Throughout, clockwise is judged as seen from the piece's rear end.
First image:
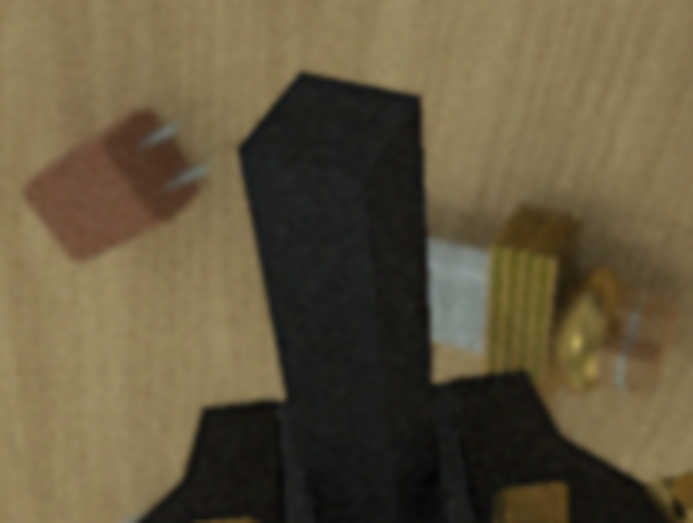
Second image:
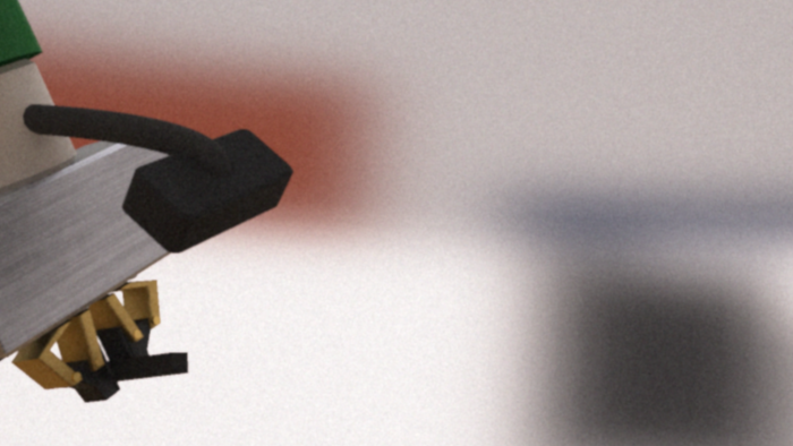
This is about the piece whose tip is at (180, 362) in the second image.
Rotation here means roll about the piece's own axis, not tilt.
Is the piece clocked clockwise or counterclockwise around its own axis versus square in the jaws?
Counterclockwise

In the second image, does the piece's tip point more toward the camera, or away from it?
Toward
